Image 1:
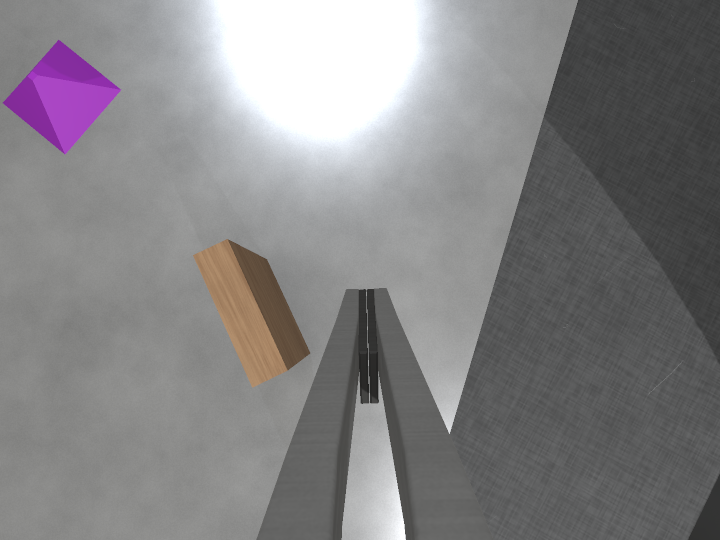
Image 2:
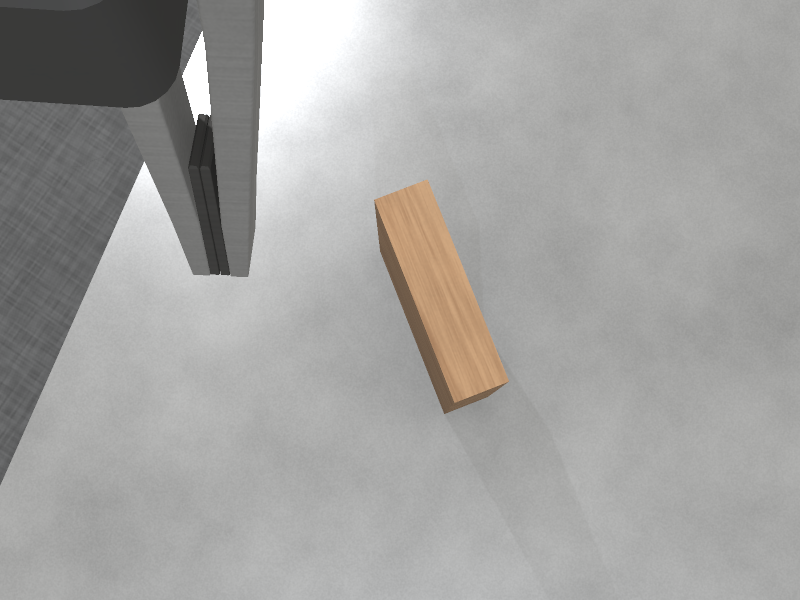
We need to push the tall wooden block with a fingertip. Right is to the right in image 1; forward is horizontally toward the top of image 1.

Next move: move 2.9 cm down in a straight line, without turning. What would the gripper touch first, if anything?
Nothing
